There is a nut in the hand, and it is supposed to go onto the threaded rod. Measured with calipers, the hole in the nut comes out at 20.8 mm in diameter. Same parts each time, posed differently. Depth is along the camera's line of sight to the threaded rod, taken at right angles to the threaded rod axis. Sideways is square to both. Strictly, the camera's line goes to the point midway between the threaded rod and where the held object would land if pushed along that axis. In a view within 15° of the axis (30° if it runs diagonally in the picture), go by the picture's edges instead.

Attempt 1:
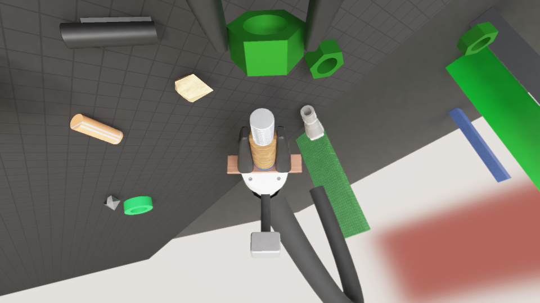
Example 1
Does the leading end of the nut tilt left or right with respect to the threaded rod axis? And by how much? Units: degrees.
right, 1°
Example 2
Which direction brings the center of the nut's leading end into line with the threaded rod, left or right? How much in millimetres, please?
left, 4.5 mm
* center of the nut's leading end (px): [267, 58]
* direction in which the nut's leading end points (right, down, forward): [0.04, 0.64, 0.76]
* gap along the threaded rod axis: 72.6 mm

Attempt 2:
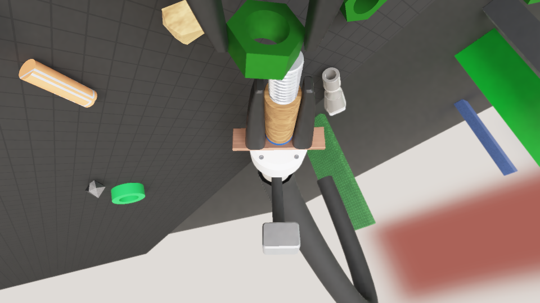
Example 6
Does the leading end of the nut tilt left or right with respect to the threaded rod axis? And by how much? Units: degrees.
left, 7°
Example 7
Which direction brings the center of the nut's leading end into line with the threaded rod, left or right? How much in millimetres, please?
right, 12.1 mm
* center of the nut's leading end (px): [263, 53]
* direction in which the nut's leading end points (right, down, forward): [-0.13, 0.36, 0.92]
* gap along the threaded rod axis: 6.7 mm

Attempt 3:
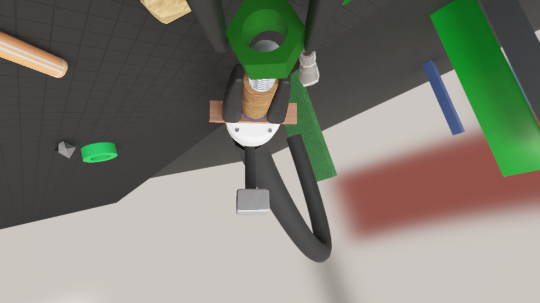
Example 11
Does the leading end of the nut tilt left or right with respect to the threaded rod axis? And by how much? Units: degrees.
right, 12°
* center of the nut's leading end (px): [268, 49]
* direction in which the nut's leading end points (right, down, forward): [0.10, 0.11, 0.99]
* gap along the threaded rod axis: 15.5 mm

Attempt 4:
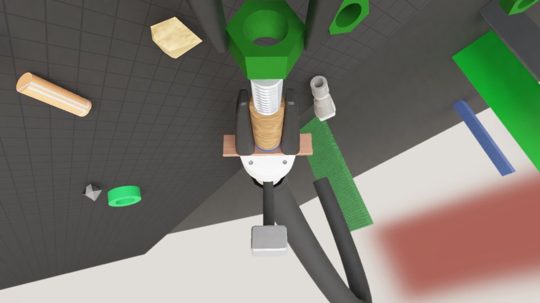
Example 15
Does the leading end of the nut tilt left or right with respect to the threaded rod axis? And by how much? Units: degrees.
0°
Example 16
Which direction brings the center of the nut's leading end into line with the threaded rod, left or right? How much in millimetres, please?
0.0 mm
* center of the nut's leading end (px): [266, 52]
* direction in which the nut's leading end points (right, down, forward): [0.00, 0.32, 0.95]
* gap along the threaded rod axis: 17.3 mm

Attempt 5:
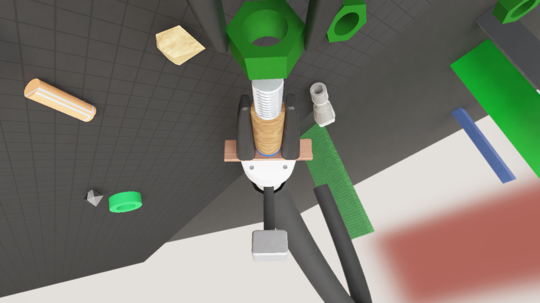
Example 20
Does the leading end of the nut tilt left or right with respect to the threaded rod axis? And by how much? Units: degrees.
right, 3°
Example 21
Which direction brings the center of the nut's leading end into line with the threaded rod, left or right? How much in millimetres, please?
0.0 mm
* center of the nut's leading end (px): [267, 52]
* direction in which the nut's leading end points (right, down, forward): [0.05, 0.30, 0.95]
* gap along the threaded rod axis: 22.6 mm

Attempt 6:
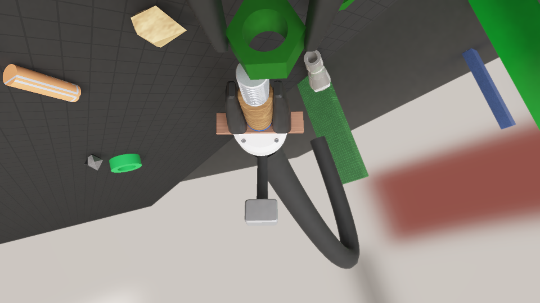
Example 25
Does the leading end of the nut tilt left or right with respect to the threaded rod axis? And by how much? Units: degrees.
right, 5°
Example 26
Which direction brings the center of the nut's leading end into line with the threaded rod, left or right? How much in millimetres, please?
left, 9.7 mm
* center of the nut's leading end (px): [268, 49]
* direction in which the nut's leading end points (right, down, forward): [0.08, 0.13, 0.99]
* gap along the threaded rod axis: 16.1 mm

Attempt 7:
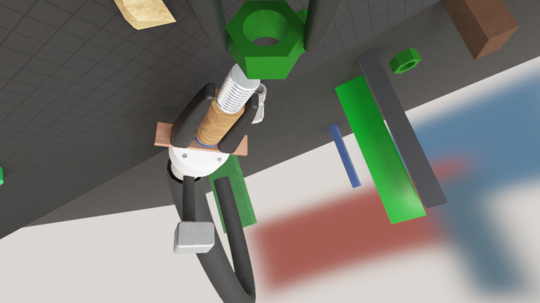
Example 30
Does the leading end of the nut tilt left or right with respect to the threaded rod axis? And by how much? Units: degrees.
right, 23°
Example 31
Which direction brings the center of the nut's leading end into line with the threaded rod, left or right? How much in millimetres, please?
left, 2.3 mm
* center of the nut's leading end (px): [266, 52]
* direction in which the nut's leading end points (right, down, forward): [0.00, 0.32, 0.95]
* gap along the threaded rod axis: 26.4 mm

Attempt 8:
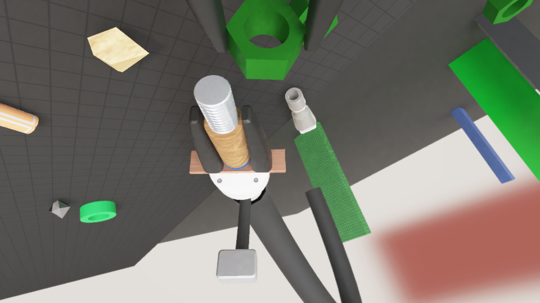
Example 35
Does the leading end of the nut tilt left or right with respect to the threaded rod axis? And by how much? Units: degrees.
left, 3°
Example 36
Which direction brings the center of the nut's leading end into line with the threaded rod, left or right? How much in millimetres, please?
left, 30.1 mm
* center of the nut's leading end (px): [264, 51]
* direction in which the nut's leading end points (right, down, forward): [-0.08, 0.24, 0.97]
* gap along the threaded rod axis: 7.1 mm
